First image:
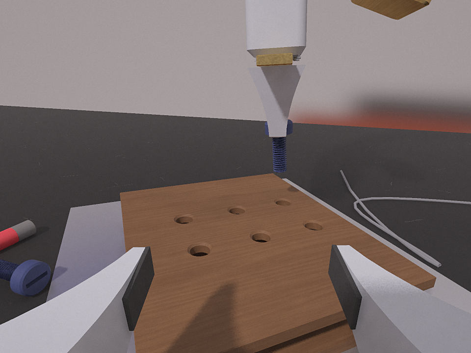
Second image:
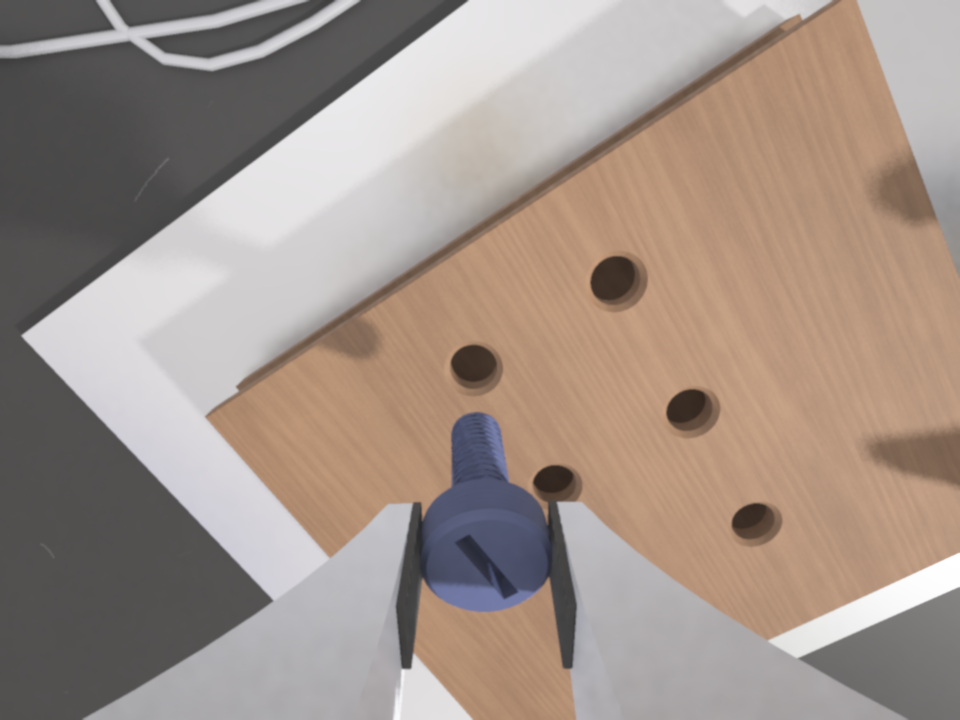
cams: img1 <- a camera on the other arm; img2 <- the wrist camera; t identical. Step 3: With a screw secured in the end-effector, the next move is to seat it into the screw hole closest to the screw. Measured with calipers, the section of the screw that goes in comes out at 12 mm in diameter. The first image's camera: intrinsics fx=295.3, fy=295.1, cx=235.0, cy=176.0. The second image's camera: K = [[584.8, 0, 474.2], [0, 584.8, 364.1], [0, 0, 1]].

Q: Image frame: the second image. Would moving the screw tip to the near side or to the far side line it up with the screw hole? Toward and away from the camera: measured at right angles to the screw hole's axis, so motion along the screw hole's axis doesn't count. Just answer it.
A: near side

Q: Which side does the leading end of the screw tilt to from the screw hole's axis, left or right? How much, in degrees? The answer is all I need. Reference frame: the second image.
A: left, 2°

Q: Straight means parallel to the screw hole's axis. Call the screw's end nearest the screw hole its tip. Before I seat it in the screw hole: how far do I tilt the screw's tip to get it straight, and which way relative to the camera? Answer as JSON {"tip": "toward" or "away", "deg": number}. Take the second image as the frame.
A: {"tip": "away", "deg": 5}

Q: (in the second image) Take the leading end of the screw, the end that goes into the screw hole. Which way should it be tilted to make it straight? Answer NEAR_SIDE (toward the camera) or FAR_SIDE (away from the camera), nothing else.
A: FAR_SIDE
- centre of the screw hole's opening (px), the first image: (283, 201)
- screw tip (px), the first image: (280, 170)
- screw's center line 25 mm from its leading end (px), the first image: (279, 142)
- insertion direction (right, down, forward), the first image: [-0.01, 0.94, 0.34]
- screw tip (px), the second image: (475, 432)
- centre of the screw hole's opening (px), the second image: (473, 369)
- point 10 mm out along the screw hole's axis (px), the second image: (473, 382)
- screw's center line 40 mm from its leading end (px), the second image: (486, 555)
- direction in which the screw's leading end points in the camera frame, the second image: [-0.04, -0.42, 0.90]
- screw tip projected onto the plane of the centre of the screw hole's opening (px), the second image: (475, 385)
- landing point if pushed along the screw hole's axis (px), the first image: (277, 201)
